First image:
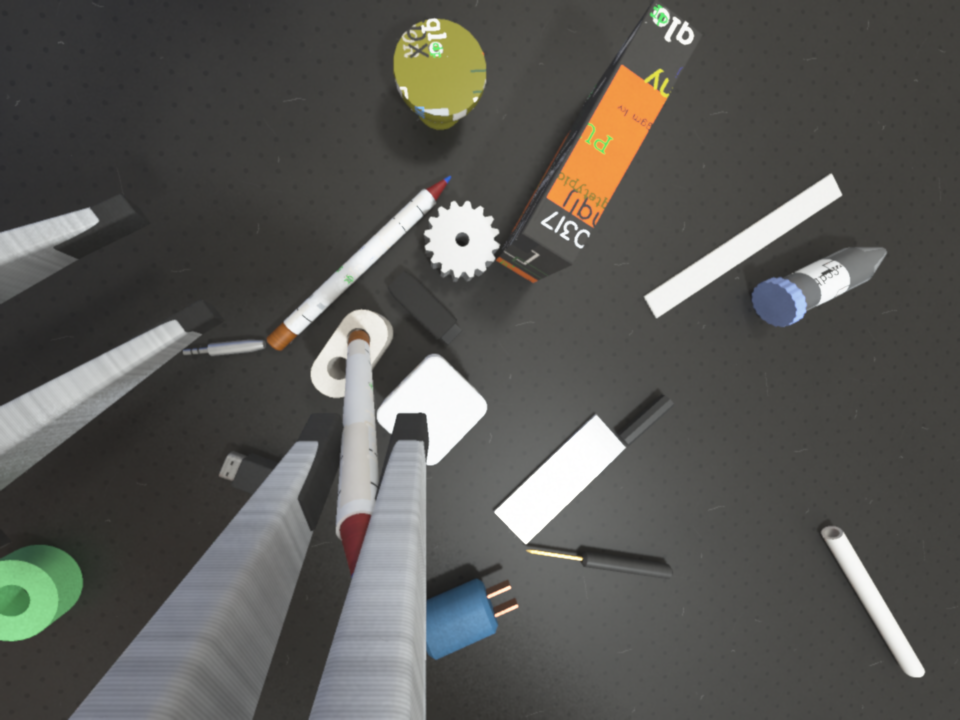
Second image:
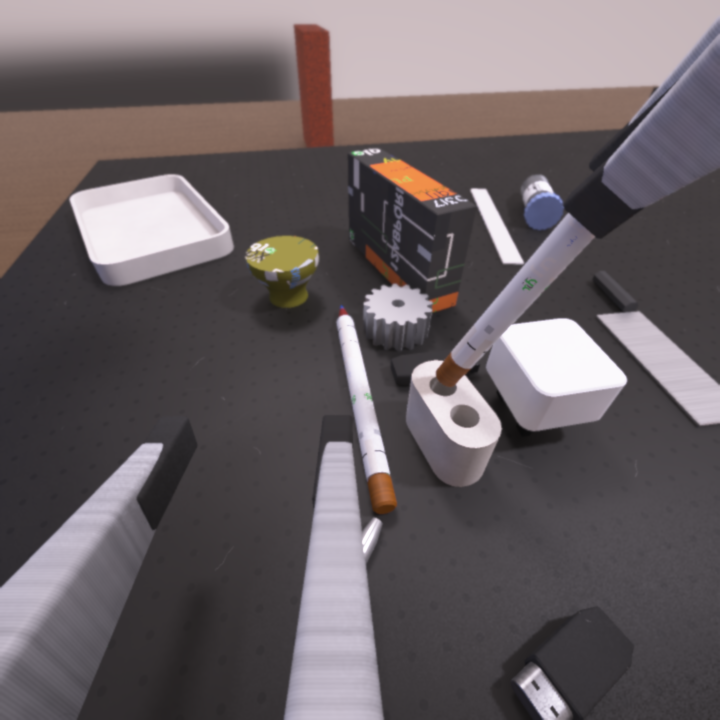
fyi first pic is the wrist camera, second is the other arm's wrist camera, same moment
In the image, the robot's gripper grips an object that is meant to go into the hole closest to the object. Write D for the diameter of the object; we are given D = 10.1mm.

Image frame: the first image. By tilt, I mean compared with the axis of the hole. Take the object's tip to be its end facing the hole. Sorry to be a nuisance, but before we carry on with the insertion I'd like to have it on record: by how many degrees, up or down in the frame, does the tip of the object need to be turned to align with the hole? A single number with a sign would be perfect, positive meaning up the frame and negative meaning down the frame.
-20°

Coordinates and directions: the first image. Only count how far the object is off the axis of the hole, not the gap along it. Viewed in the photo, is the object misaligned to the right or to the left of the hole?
Right

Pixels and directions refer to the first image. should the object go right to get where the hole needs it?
no

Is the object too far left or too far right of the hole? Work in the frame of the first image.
right

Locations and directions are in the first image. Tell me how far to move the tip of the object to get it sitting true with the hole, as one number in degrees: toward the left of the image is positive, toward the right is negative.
-9°
